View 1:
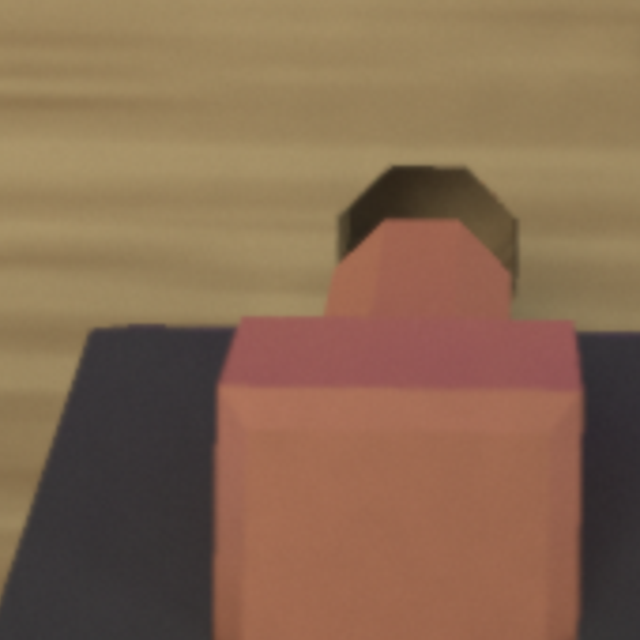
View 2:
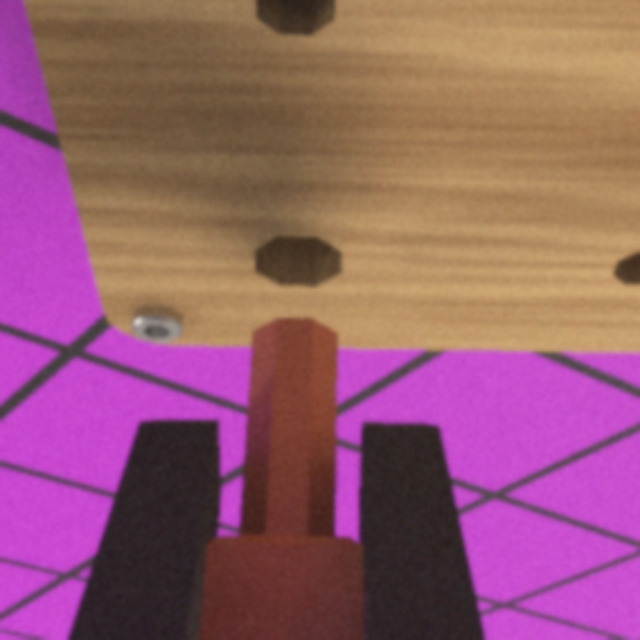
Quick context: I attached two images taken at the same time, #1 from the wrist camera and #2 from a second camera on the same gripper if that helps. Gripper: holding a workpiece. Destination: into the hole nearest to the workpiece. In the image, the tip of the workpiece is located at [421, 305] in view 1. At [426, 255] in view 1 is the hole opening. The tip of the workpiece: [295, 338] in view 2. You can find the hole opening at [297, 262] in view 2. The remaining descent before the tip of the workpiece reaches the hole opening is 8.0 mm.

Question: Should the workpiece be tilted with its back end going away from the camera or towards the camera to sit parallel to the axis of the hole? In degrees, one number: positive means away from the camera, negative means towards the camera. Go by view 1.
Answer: 0

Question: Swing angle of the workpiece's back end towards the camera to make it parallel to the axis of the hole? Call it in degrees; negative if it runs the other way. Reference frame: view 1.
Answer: 0
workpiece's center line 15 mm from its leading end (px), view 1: [409, 426]
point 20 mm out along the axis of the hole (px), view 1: [412, 401]
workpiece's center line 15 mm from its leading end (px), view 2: [289, 501]
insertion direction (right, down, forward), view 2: [0.00, -0.74, 0.67]
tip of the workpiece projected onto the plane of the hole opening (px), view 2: [298, 263]
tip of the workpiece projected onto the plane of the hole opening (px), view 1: [425, 253]

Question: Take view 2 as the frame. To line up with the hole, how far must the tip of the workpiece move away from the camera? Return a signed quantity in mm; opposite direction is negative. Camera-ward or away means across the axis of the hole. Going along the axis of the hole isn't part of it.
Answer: 0
